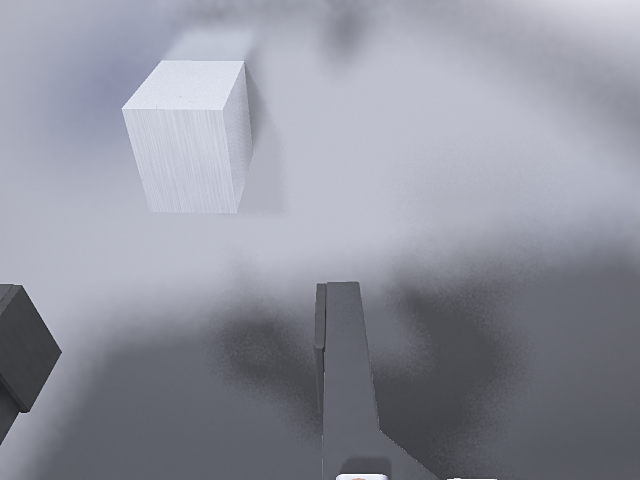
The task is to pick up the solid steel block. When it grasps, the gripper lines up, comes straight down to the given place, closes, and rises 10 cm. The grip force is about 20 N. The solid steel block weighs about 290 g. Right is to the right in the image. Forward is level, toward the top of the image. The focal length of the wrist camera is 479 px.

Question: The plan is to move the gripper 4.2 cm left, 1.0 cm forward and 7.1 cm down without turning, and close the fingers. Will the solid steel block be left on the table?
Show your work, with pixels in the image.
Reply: Open fingertips: (9, 128) and (192, 124)
Their height above the table: 2.0 cm
Way in: a finger hits the solid steel block at (171, 117).
Answer: Yes.

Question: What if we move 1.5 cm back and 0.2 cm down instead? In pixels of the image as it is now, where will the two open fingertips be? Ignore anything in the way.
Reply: (70, 357) and (318, 357)
